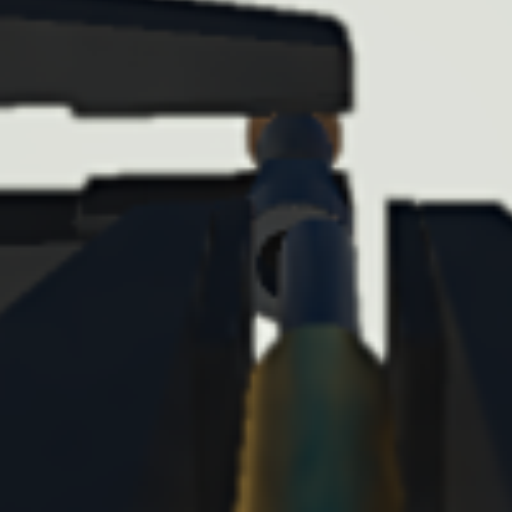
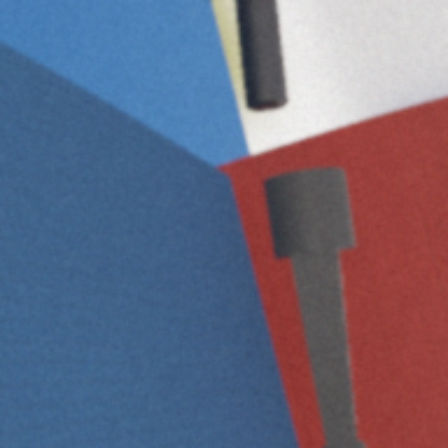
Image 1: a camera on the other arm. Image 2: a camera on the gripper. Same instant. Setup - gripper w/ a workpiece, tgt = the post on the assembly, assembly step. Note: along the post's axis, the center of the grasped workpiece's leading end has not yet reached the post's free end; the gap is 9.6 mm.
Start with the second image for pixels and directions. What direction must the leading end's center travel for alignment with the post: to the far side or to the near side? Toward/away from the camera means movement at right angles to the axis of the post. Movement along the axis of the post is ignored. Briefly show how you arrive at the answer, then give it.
The second image: leading end at [303, 174], post at [267, 108]
The first image: leading end at [294, 265], post at [318, 252]
Let g be the gap along the axis, d the offset away from the second image's camera, and s the offset to the right in the second image
s ≈ 3.6 mm
In the second image it looks 9.0 mm out along the axis: 0.98 g + 0.19 d = 9.0
In the first image it looks -1.9 mm across the axis (right is positive): 1.0 d + 0.07 s = -1.9
Solving: g = 9.6 mm, d = -2.2 mm
Answer: far side
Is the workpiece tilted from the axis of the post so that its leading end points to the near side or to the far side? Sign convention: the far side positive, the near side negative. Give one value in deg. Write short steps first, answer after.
If it were straight, the workpiece would be seen about 83° from end-on
It's seen about 83° from end-on
Its rear end leans 83 - 83 = 0°
Answer: 0
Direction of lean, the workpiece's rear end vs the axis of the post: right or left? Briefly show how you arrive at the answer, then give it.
Leading end at [303, 174]
30 mm back along its center line: [337, 406]
If it were straight, that would be at [329, 407]
The difference has a component of 7.6 px right
At about 7.78 px/mm, that's 7.6 / 7.78 = 1.0 mm
Its rear end leans asin(1.0 / 30) = 2° that way, so its leading end points left
Answer: right
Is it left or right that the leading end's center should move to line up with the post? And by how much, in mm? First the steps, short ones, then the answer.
Leading end at [303, 174], post at [267, 108]
Gap along the axis ≈ 9.6 mm
Pushed straight on, it lands at [295, 101]
Its miss has a component of 28.6 px right
Scale that way ≈ 7.91 px/mm
Offset = 28.6 / 7.91 = 3.6 mm
Answer: 3.6 mm left
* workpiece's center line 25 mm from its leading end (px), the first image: [294, 199]
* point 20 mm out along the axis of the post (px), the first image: [317, 188]
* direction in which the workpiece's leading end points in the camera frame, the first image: [0.01, 0.21, -0.98]
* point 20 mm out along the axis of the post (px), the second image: [284, 259]
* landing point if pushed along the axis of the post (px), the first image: [293, 300]
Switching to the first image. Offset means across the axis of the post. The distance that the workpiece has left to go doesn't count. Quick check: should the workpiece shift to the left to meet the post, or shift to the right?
It should shift to the right.
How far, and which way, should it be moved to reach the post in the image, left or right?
1.8 mm right
